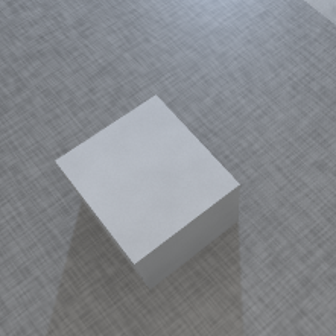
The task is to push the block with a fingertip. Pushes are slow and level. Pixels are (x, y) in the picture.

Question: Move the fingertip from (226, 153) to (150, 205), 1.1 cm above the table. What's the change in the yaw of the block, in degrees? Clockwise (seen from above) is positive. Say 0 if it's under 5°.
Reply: 0
